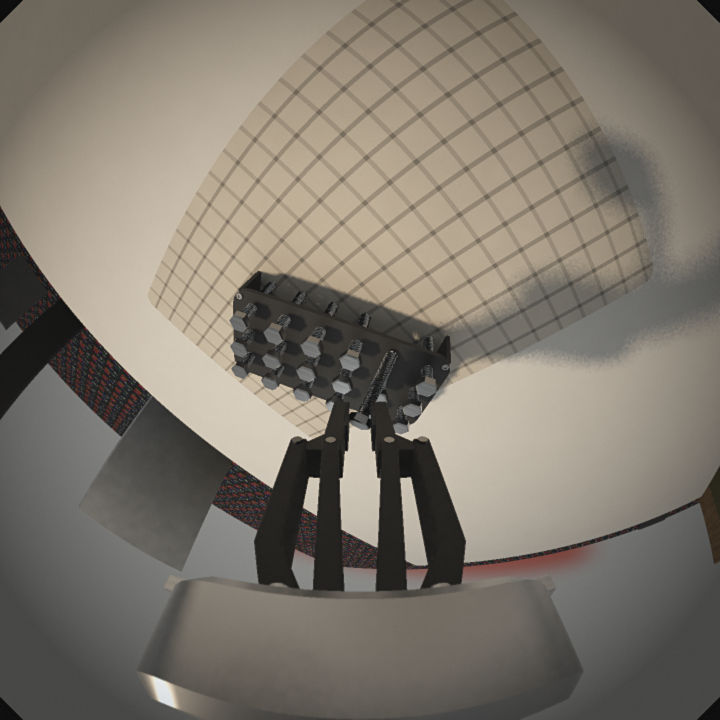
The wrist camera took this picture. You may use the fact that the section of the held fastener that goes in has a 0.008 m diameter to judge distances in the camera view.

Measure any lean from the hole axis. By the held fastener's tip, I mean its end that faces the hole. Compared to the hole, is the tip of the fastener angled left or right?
Right.
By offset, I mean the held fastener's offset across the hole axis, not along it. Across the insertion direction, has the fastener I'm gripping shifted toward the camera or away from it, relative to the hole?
It has shifted toward the camera.
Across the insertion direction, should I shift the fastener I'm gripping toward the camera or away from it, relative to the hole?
I should shift it away from the camera.
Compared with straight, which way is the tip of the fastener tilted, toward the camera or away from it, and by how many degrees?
Toward the camera, 18°
